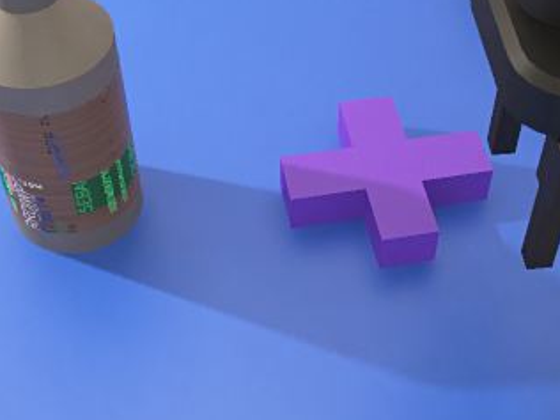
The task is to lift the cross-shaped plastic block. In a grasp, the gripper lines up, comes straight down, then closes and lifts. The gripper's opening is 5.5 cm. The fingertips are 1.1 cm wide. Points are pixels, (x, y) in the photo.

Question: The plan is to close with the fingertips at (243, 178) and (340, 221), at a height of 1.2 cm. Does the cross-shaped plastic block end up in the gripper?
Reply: No.
